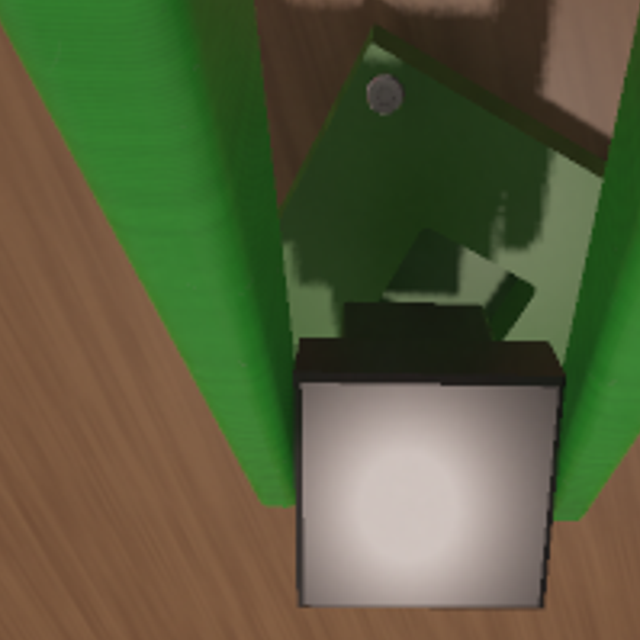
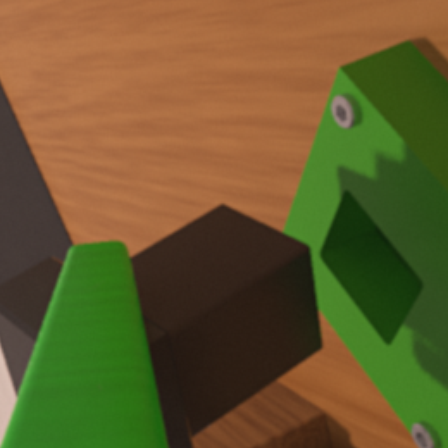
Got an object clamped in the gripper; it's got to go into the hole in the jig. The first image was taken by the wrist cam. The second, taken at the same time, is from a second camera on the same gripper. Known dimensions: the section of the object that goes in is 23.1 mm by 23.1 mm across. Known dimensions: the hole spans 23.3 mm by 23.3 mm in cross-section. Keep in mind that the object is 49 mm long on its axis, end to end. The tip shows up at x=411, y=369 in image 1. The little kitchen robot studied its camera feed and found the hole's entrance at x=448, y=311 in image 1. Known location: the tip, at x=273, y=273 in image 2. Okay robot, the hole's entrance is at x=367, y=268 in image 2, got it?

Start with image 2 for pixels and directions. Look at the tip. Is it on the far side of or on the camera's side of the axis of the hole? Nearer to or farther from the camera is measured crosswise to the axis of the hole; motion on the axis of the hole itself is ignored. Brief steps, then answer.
Image 2: tip at x=273, y=273, hole at x=367, y=268
Image 1: tip at x=411, y=369, hole at x=448, y=311
Let g be the gap along the axis, d the offset away from image 2's camera, and s the offset downward in image 2
s ≈ -6.3 mm
In image 2 it looks 15.1 mm out along the axis: 0.87 g + 0.49 d + 0.01 s = 15.1
In image 1 it looks -6.6 mm across the axis (right is positive): 0.56 d + 0.83 s = -6.6
Solving: g = 18.8 mm, d = -2.4 mm
Final answer: camera's side
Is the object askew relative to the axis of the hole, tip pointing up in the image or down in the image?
up
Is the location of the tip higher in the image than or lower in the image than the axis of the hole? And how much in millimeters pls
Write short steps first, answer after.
Tip at x=273, y=273, hole at x=367, y=268
Gap along the axis ≈ 18.7 mm
Pushed straight in, it lands at x=358, y=235
Its miss has a component of 34.3 px up in the image
Scale that way ≈ 5.46 px/mm
Offset = 34.3 / 5.46 = 6.3 mm
Final answer: higher, 6.3 mm
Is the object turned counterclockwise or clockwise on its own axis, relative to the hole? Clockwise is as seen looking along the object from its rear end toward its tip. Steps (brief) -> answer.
Across its tip, its midline runs from x=266, y=224 to x=281, y=320
Matched to the hole, that would run from x=286, y=239 to x=261, y=304
So it's rolled about 28° counterclockwise
Final answer: counterclockwise
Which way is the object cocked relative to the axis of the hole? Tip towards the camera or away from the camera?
away
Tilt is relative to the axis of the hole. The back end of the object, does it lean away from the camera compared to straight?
No
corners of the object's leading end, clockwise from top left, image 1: x=345, y=304, x=480, y=307, x=472, y=431, x=345, y=429
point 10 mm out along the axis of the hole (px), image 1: x=449, y=335
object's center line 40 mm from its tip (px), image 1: x=422, y=471
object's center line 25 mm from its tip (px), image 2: x=166, y=341
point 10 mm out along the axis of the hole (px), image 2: x=323, y=289
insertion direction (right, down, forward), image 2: [0.89, -0.36, 0.28]
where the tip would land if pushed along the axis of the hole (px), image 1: x=411, y=320
